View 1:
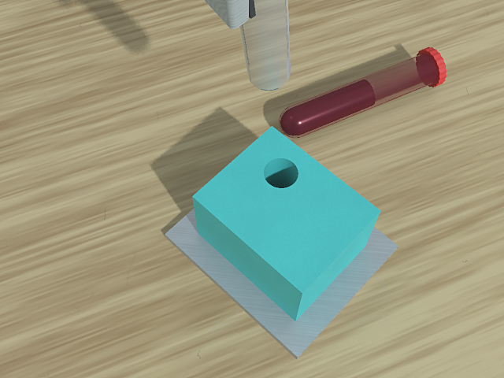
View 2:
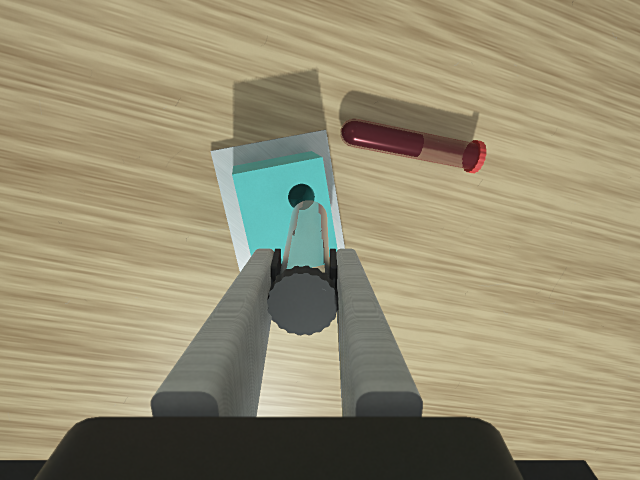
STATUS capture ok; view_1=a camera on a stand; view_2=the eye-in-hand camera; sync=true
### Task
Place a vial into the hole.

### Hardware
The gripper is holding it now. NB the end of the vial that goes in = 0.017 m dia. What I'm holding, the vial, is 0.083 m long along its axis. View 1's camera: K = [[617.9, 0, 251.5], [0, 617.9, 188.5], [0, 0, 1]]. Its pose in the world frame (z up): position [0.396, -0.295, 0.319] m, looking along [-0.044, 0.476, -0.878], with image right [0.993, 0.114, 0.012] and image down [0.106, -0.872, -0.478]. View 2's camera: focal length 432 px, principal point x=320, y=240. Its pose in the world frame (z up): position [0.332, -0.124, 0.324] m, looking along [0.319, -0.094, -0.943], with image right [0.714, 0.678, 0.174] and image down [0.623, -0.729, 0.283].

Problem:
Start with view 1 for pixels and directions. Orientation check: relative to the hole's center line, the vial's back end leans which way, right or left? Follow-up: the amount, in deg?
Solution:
left, 4°
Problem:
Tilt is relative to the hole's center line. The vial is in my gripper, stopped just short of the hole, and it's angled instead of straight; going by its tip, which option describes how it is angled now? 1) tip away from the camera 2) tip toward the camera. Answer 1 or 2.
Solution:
1
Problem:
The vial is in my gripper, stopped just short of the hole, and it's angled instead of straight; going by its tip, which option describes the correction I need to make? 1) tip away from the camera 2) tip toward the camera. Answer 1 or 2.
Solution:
2
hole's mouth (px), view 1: x=280, y=172
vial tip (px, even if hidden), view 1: x=269, y=72
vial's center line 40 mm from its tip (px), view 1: x=262, y=12
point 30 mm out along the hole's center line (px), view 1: x=284, y=140
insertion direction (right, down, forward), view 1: [-0.01, 0.48, 0.88]
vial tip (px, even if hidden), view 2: x=309, y=216
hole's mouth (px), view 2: x=301, y=197
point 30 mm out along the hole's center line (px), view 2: x=308, y=206
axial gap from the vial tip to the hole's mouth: 78 mm
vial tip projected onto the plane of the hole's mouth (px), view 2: x=291, y=188
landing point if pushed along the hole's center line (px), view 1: x=263, y=172
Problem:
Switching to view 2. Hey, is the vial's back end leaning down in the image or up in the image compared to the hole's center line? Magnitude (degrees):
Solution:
down, 5°
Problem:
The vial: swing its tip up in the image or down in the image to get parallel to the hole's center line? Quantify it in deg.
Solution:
down, 5°
